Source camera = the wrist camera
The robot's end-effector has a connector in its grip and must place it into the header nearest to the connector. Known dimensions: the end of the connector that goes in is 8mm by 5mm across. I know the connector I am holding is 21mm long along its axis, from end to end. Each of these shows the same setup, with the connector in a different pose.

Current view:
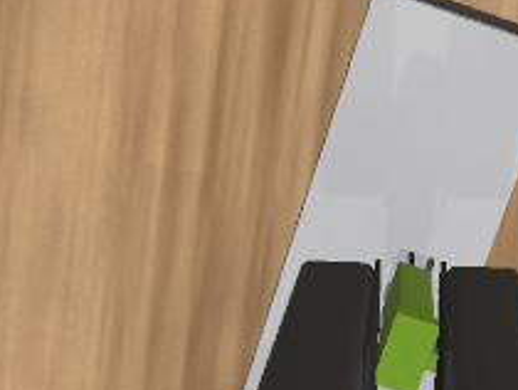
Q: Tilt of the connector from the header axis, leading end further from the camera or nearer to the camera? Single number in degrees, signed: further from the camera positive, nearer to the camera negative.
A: 0
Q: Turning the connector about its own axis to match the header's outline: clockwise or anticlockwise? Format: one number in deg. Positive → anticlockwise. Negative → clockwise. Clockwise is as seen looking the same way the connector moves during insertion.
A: 0
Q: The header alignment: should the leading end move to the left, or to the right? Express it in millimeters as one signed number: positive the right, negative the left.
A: 0
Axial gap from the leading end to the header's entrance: 4 mm

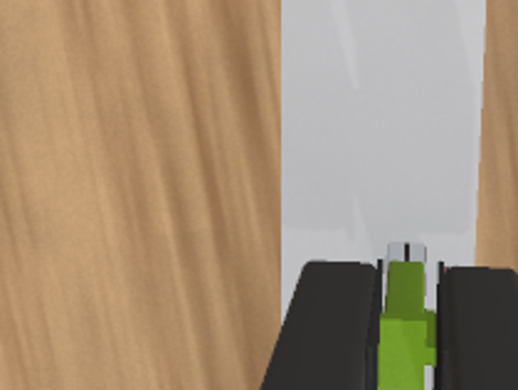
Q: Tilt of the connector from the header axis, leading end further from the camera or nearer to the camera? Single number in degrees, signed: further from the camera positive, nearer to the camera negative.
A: -3
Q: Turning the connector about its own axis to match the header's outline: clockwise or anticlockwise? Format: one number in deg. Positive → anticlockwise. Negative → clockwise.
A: 0
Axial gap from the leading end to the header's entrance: 2 mm

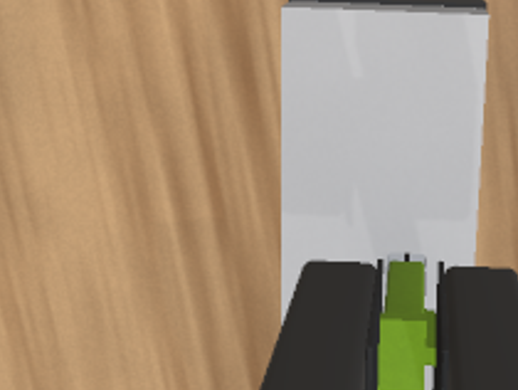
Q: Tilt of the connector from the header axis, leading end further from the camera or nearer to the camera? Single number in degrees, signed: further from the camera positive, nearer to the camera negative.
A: 0
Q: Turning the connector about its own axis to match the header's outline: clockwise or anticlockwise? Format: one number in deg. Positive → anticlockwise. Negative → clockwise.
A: 0
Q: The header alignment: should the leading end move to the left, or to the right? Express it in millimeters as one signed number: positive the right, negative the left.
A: 0
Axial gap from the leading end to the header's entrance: 2 mm

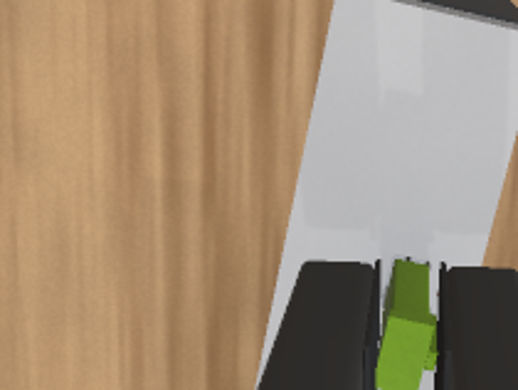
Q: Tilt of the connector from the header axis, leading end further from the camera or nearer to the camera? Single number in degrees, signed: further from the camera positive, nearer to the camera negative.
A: 0
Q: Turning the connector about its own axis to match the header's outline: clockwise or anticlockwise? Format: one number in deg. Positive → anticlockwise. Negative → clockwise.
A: 0
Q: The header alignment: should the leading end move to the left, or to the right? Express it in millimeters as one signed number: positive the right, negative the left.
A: 0
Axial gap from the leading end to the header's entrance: 0 mm

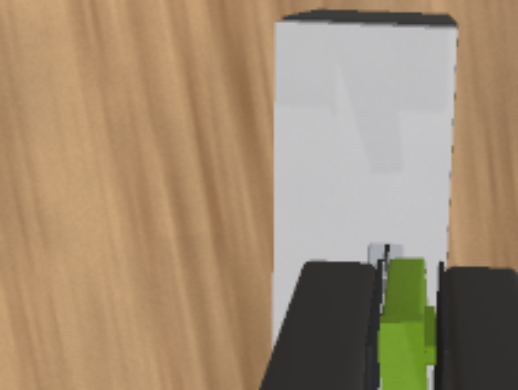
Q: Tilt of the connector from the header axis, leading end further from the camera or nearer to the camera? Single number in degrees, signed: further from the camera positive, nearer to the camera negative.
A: -6
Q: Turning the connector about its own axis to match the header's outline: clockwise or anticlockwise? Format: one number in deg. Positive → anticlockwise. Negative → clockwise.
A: -6
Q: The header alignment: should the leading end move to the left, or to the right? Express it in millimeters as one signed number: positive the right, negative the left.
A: -4
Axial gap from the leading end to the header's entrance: 16 mm

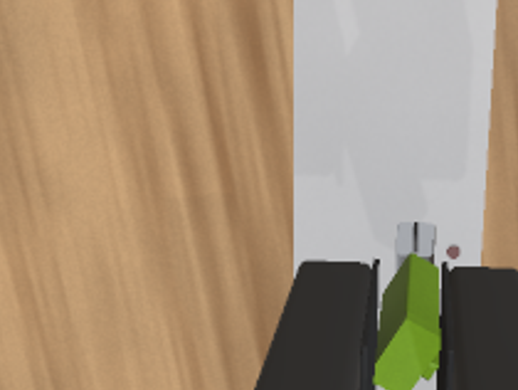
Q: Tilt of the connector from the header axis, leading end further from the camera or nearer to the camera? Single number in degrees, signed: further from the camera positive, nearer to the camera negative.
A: -3
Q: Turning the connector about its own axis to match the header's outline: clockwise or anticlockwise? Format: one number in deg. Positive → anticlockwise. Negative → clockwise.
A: 29
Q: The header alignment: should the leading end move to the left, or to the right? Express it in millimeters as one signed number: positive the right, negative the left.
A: 0
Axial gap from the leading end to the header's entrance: 6 mm

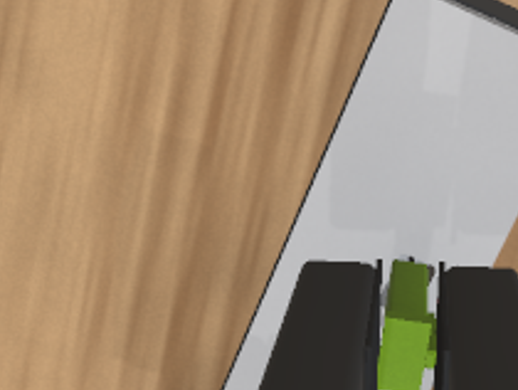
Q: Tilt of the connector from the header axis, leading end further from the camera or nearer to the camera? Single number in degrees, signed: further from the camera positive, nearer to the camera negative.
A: 0
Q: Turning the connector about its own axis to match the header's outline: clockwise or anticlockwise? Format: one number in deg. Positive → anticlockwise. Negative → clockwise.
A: -15
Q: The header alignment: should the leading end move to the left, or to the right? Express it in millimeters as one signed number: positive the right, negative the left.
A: 0
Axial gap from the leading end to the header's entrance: 0 mm

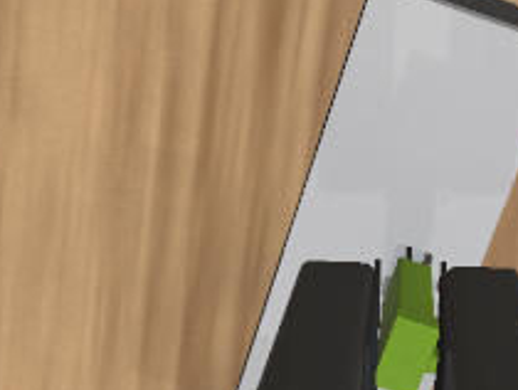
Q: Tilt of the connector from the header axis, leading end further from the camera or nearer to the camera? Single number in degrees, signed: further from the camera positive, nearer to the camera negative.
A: 0
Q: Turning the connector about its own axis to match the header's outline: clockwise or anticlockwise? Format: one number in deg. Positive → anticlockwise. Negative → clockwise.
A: 0
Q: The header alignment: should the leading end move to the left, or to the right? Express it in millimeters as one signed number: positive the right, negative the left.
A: 0
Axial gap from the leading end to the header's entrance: 4 mm
